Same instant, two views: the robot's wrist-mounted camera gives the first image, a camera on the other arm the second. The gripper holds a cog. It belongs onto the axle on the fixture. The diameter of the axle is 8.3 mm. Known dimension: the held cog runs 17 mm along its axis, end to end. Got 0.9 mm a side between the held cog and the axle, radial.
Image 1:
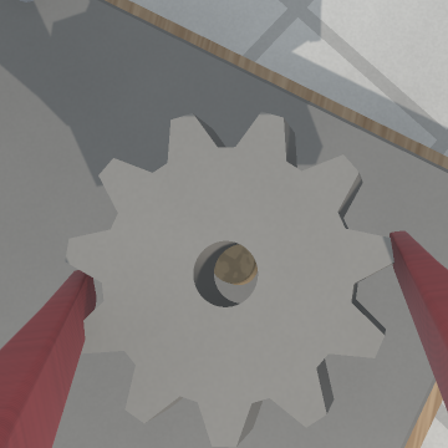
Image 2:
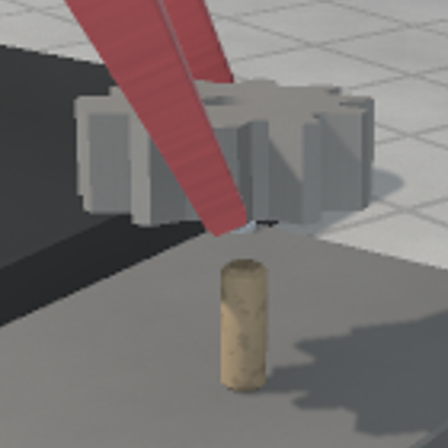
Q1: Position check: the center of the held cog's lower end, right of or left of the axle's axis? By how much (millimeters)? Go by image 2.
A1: 3 mm left
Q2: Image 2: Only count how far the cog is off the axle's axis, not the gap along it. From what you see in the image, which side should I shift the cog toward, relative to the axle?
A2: The right
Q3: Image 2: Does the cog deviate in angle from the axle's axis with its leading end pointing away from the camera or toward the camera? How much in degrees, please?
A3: 6.4° toward
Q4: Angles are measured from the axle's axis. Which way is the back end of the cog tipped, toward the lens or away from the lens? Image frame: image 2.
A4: Away from the lens
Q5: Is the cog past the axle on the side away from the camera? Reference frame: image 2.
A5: No
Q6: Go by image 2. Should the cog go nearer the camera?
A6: No
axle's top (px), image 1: [231, 260]
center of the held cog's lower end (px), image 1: [242, 273]
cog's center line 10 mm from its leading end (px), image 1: [233, 273]
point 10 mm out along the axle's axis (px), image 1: [228, 257]
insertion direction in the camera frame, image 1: [0.03, 0.17, 0.99]
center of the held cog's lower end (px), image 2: [226, 196]
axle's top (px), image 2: [244, 264]
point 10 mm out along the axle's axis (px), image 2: [245, 211]
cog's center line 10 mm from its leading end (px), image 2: [226, 139]
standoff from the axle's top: 14 mm
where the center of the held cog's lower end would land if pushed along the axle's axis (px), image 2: [226, 269]
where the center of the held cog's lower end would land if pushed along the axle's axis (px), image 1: [246, 276]
